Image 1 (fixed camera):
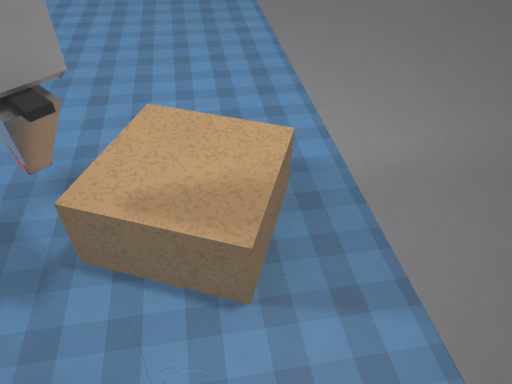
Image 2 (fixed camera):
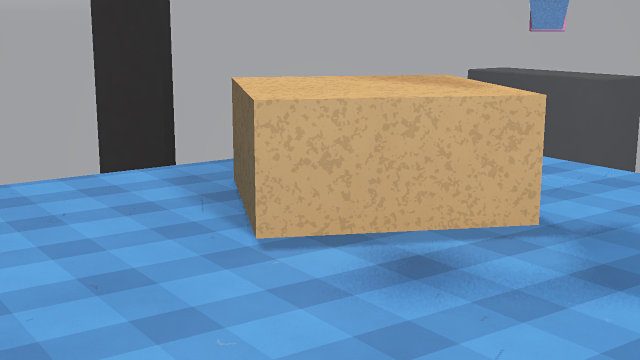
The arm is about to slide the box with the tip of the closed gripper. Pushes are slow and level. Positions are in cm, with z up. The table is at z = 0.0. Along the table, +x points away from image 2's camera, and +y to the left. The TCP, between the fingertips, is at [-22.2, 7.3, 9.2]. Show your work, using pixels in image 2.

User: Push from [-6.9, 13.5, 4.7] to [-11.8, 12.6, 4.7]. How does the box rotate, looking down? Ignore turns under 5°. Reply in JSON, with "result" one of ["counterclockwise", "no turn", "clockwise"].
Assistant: Center of mass: [368, 142]
Path: [382, 96] to [404, 104]
Looking along the push, its line passes 3.1 cm left of the center of mass.
Pushing on the left turns it clockwise.
Answer: {"result": "clockwise"}
